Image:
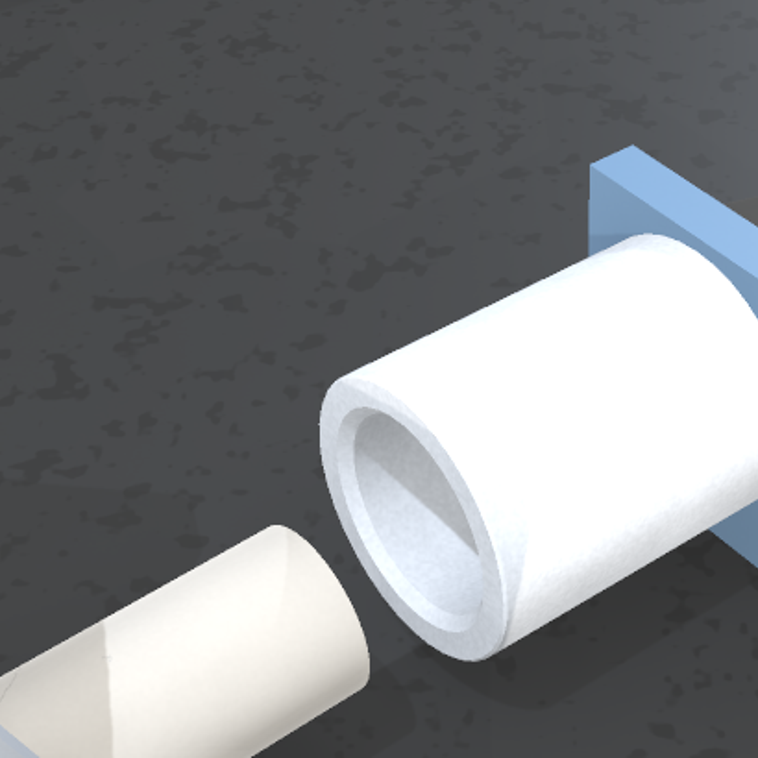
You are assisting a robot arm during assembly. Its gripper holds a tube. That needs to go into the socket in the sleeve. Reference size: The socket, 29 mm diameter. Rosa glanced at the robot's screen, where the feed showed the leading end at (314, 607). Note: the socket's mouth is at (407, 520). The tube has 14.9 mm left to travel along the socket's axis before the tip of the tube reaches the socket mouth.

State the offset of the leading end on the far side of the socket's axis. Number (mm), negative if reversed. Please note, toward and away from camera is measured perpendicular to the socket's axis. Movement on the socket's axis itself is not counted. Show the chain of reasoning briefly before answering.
Leading end at (314, 607), socket at (407, 520)
Gap along the axis ≈ 14.9 mm
Pushed straight in, it lands at (408, 556)
Its miss has a component of 16.3 px farther from the camera
Scale that way ≈ 3.18 px/mm
Offset = 16.3 / 3.18 = 5.1 mm
Answer: 5.1
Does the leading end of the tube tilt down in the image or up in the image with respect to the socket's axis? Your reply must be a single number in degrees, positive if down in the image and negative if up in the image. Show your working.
Leading end at (314, 607)
30 mm back along its center line: (111, 727)
If it were straight, that would be at (108, 720)
The difference has a component of 7.7 px down in the image
At about 8.25 px/mm, that's 7.7 / 8.25 = 0.9 mm
Its rear end leans asin(0.9 / 30) = 2° that way, so its leading end points up in the image
Answer: -2
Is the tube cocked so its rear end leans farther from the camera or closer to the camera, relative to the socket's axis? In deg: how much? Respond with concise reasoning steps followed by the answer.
If it were straight, the tube would be seen about 68° from end-on
It's seen about 69° from end-on
Its rear end leans 69 - 68 = 1° farther from the camera, so its leading end points closer to the camera
Answer: farther, 1°
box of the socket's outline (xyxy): [343, 418, 475, 620]
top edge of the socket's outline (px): (356, 422)
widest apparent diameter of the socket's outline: 222 px
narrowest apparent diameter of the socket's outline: 93 px
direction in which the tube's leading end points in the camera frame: [0.75, -0.40, 0.53]
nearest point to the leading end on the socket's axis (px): (312, 571)
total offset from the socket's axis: 6.6 mm
